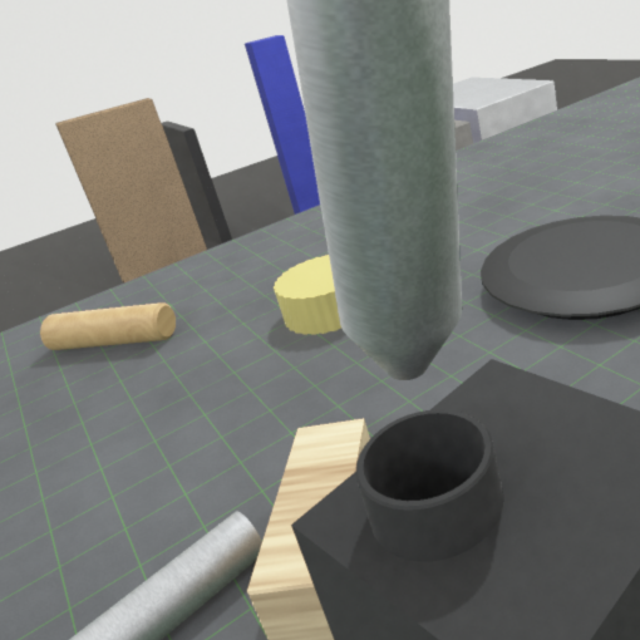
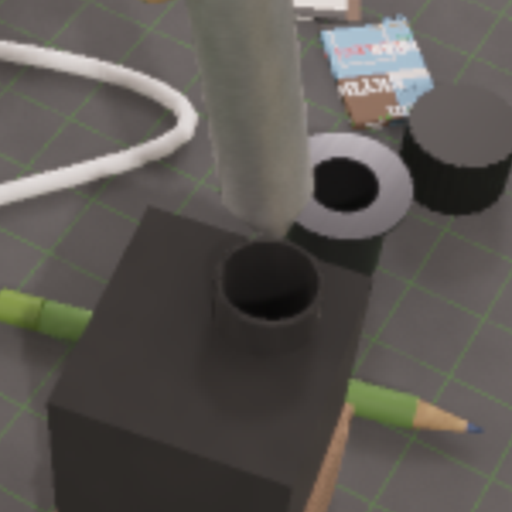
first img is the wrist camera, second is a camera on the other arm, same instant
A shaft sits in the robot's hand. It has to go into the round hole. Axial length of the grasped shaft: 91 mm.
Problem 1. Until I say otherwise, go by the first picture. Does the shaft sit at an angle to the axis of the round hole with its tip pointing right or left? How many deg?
left, 6 degrees

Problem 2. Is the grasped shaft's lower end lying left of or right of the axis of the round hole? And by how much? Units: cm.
right, 0.1 cm

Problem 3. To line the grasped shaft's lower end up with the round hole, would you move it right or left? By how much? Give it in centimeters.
left, 0.1 cm

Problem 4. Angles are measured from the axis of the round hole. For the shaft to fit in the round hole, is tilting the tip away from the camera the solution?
No

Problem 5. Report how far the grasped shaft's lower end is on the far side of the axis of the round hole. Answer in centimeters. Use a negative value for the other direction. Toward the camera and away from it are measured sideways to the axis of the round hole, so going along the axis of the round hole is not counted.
0.0
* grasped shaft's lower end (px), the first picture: [406, 365]
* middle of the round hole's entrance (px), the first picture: [423, 453]
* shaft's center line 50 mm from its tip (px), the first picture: [374, 55]
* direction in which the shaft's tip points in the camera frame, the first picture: [0.05, 0.84, 0.53]
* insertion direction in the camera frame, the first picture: [0.18, 0.90, 0.40]
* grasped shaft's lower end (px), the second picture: [273, 226]
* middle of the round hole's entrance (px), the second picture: [270, 280]
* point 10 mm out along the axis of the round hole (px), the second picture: [273, 251]
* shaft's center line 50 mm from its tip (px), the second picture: [244, 33]
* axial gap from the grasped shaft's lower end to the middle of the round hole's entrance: 1.8 cm
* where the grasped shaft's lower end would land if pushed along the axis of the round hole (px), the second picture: [266, 280]
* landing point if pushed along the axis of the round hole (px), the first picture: [428, 453]
